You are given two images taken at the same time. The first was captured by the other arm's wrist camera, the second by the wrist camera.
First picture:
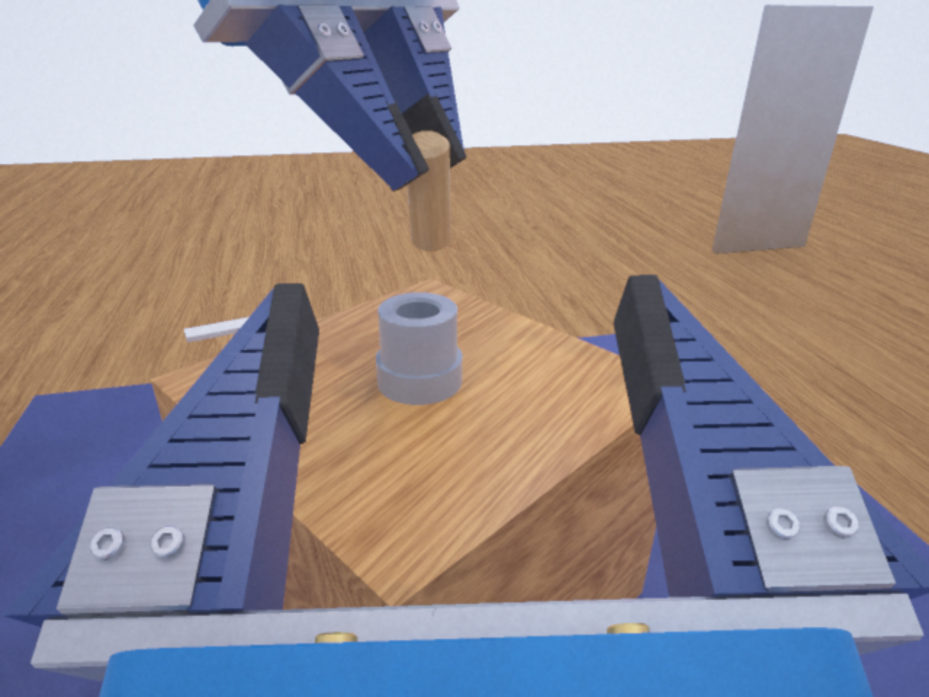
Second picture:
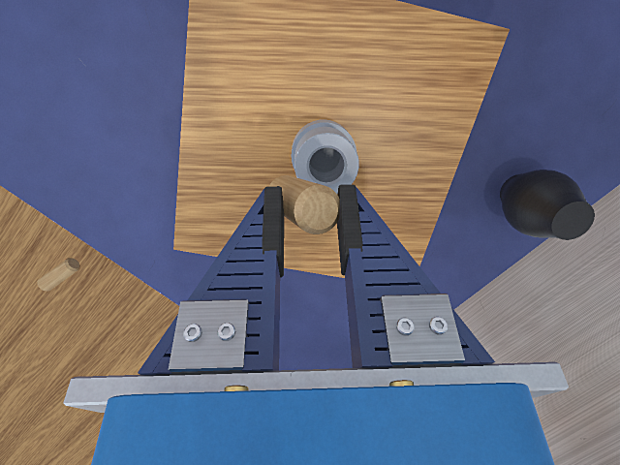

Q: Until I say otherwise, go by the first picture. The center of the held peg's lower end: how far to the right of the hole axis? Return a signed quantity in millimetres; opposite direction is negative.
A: 5.9
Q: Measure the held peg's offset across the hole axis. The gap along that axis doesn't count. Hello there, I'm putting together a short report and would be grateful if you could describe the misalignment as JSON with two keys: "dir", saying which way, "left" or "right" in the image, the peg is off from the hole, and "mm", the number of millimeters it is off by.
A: {"dir": "right", "mm": 5.9}
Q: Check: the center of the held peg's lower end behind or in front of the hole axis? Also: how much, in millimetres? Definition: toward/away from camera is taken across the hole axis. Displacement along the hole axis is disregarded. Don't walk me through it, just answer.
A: 19.6 mm behind
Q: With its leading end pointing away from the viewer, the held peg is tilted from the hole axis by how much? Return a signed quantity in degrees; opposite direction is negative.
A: 20
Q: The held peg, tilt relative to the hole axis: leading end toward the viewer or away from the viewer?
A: Away
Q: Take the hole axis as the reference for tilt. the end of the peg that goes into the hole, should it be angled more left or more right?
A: left
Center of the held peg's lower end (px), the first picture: [431, 242]
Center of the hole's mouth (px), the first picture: [417, 308]
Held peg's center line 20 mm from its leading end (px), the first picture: [429, 199]
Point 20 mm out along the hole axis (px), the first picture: [416, 258]
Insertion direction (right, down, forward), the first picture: [-0.01, 0.88, 0.48]
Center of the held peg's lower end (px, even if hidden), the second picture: [284, 193]
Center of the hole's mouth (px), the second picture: [326, 166]
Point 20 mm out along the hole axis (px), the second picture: [330, 177]
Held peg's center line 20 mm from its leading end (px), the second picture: [297, 200]
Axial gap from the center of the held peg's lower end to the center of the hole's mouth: 19.2 mm
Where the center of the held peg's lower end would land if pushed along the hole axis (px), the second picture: [286, 180]
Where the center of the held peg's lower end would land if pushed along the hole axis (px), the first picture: [432, 287]
